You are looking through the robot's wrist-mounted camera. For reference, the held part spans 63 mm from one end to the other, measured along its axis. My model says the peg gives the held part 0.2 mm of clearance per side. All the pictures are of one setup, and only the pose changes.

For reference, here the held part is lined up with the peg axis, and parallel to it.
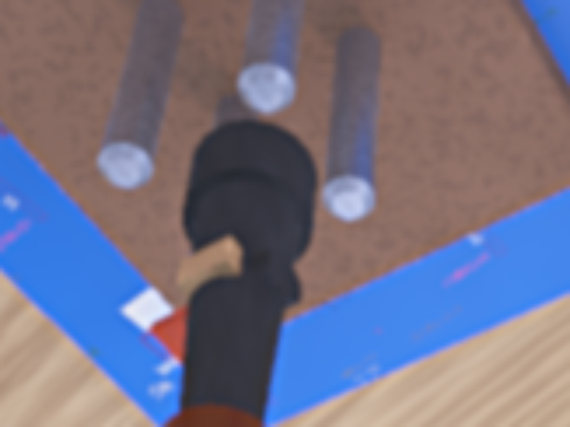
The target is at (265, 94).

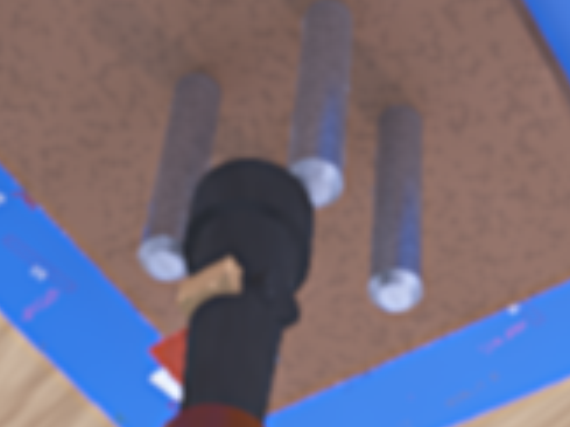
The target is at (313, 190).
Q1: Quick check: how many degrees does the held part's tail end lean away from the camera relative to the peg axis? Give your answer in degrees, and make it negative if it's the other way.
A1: -6
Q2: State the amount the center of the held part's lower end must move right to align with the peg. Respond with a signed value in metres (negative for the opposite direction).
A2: 0.007
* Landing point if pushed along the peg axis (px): (255, 195)
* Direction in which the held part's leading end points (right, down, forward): [-0.02, -0.67, 0.74]

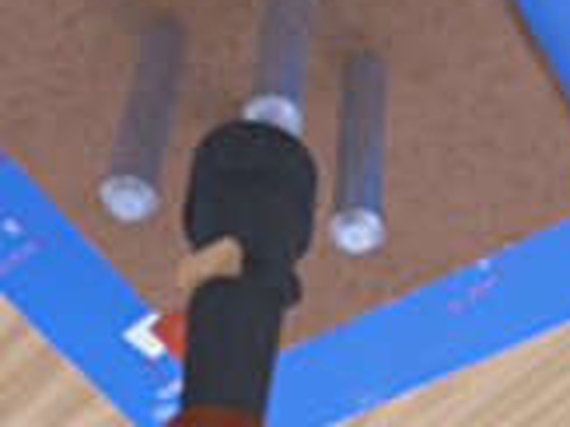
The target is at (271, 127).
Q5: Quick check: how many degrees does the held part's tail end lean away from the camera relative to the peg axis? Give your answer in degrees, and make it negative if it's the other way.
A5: 0
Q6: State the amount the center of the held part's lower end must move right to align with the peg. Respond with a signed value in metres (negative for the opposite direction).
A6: 0.001
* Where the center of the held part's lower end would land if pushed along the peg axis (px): (261, 121)
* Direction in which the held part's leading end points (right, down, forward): [-0.01, -0.75, 0.66]

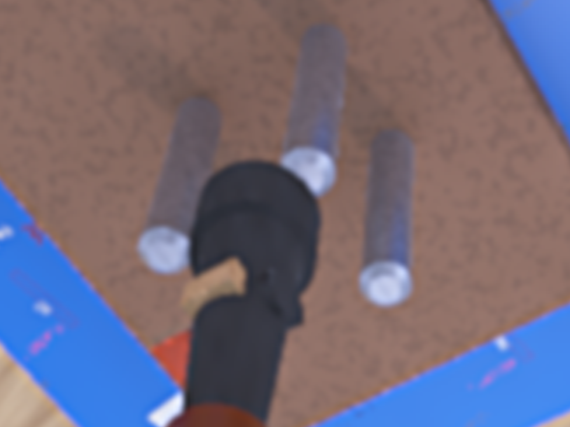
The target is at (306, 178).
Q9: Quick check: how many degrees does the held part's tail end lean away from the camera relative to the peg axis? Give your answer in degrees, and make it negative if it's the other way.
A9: 0
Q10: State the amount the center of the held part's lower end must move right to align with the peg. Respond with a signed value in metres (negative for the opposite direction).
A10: 0.005
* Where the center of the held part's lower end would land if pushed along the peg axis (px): (268, 167)
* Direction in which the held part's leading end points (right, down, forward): [-0.01, -0.67, 0.74]

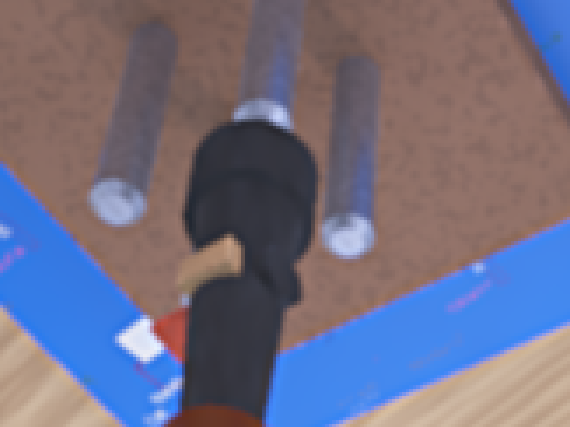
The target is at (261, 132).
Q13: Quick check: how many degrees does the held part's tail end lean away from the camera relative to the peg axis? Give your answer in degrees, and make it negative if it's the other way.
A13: 0
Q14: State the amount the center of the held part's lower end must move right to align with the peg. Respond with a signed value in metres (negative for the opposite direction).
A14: 0.000
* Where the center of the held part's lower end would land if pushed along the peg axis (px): (261, 132)
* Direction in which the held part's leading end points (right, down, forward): [-0.01, -0.75, 0.66]

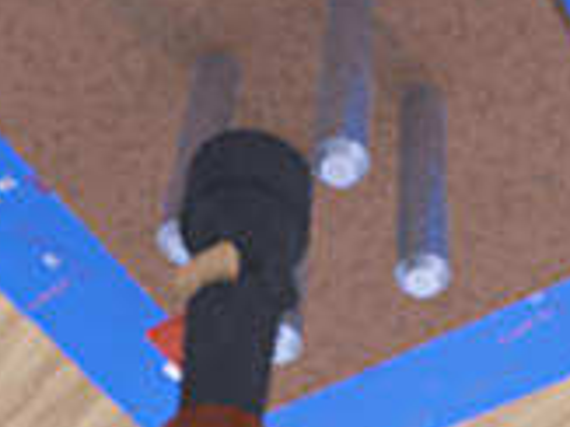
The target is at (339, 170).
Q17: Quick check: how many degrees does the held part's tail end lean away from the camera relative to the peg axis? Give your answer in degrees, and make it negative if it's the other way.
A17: -2
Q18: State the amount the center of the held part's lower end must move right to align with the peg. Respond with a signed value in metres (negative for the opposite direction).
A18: 0.011
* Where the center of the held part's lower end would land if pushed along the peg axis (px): (250, 181)
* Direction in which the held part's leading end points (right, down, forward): [-0.02, -0.73, 0.68]
